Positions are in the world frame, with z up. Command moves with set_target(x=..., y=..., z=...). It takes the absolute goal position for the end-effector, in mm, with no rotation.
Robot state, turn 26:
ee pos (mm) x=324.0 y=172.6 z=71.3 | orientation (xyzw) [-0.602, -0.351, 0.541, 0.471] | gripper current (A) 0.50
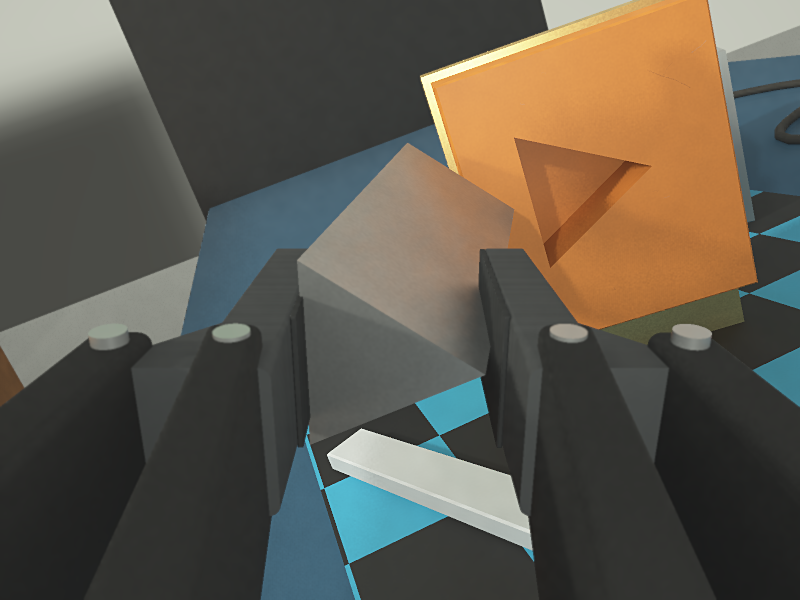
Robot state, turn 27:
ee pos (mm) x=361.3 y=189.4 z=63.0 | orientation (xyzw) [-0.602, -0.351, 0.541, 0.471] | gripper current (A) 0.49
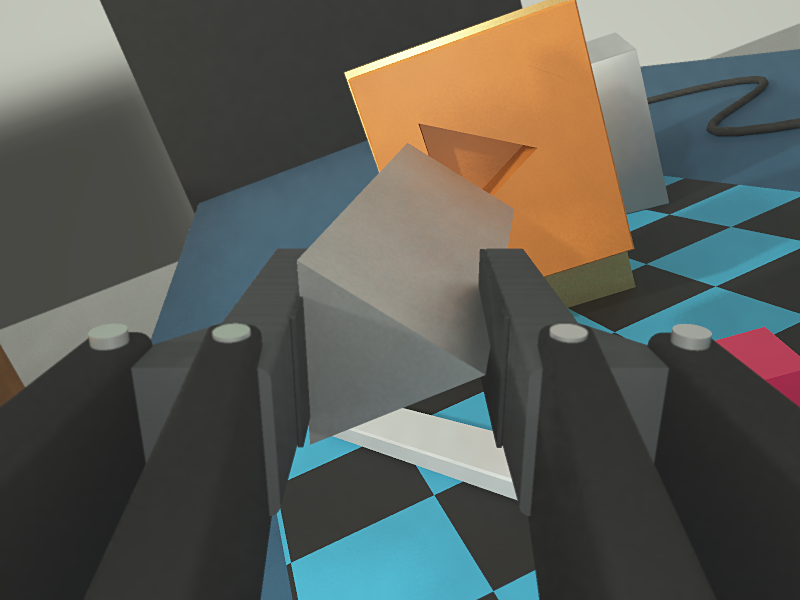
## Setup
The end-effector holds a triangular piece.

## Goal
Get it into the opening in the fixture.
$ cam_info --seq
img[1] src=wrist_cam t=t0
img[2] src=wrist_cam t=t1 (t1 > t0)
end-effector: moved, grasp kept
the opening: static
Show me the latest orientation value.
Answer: [-0.602, -0.351, 0.541, 0.471]

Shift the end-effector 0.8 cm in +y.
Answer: set_target(x=361.3, y=197.4, z=63.0)

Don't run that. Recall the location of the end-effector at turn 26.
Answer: x=324.0 y=172.6 z=71.3
